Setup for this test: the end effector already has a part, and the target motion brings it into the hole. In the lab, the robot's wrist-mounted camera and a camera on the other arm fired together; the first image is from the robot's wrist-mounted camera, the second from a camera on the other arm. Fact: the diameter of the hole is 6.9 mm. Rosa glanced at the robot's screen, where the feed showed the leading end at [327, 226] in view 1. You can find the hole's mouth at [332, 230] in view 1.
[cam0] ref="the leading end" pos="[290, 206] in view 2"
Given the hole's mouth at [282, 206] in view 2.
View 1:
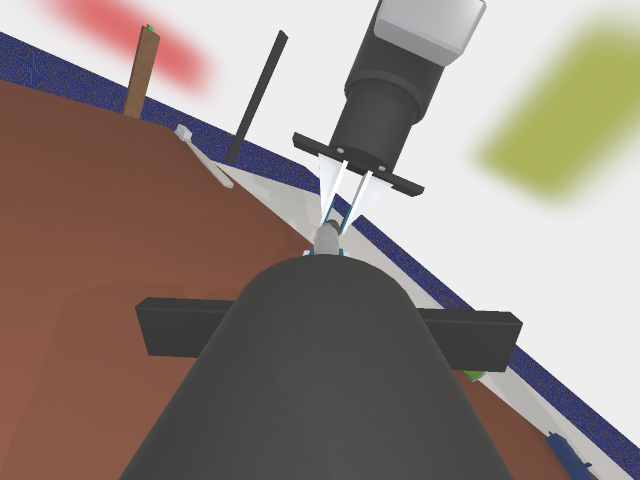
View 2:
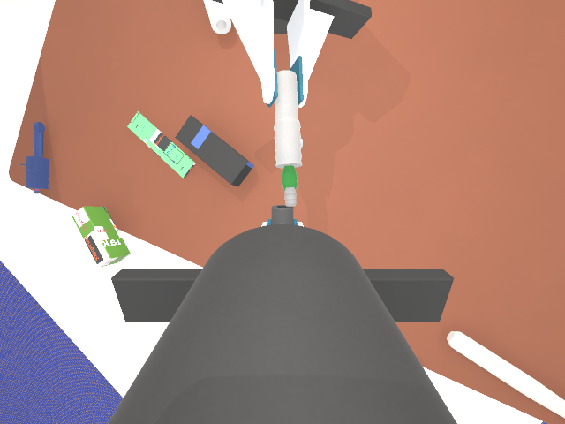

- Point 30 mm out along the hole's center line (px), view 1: [333, 236]
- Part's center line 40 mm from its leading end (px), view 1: [326, 245]
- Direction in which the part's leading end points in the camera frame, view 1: [0.04, -0.33, 0.94]
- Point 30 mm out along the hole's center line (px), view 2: [282, 151]
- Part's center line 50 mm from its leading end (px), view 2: [286, 115]
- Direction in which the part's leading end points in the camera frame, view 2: [0.05, 1.00, 0.05]
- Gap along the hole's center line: 0.6 mm
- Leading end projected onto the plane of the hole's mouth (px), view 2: [290, 207]
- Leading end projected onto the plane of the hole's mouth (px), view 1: [327, 226]

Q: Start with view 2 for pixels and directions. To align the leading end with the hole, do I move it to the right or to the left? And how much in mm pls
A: Left, 4.7 mm

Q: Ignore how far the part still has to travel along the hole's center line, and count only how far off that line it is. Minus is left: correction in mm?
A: -4.7 mm

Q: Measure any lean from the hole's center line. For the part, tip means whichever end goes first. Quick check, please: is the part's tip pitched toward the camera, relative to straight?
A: Yes

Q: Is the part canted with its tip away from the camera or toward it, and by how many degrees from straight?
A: Tip toward the camera, 9°

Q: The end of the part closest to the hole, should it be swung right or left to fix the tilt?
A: It should be swung left.

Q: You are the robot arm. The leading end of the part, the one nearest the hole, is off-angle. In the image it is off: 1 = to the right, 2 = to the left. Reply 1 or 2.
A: 1

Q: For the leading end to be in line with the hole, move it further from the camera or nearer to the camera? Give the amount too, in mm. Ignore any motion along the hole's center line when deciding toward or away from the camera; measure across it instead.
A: Further, 1.3 mm

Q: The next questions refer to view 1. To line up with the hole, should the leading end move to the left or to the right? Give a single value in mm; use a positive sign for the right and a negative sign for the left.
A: 3.8
